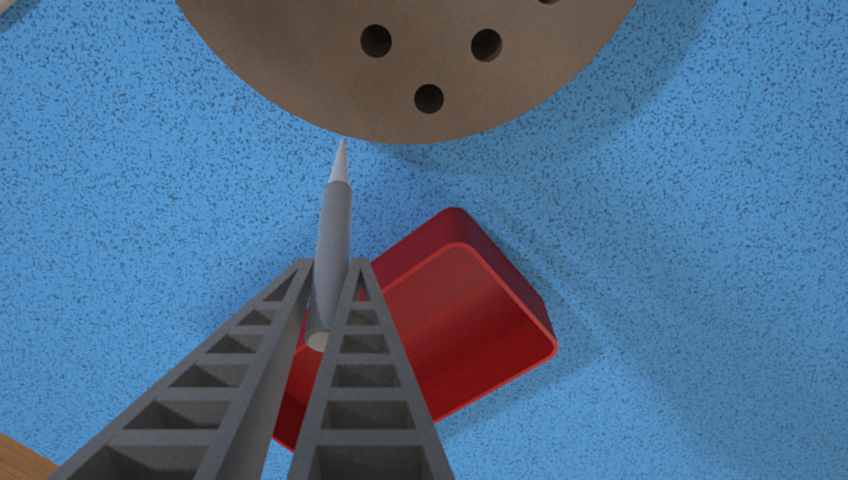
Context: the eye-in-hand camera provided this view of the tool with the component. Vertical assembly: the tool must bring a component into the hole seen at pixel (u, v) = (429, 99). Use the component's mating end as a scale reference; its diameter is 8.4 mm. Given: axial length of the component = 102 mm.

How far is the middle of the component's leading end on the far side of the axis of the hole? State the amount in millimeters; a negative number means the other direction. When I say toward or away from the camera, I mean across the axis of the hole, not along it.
18

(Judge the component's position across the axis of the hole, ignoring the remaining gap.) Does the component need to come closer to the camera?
Yes.

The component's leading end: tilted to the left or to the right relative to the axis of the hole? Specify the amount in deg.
Left, 6°

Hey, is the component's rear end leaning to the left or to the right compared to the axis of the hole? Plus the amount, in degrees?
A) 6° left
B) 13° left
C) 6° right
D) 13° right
C

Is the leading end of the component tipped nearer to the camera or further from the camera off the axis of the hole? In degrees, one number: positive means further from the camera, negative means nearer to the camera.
-9

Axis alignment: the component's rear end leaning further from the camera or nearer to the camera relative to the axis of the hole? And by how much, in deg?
Further, 9°
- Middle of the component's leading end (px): (343,139)
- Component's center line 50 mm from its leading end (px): (336,216)
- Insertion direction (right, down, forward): [0.00, -0.51, 0.86]
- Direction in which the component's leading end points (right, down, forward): [-0.07, -0.65, 0.76]

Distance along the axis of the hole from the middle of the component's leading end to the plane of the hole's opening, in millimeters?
Hard to tell when looking along the axis: probably 4 to 27 mm. A look from the side would settle it.
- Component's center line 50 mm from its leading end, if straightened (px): (321,192)
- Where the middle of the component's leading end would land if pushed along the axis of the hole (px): (349,124)
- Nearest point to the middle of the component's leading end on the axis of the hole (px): (429,112)
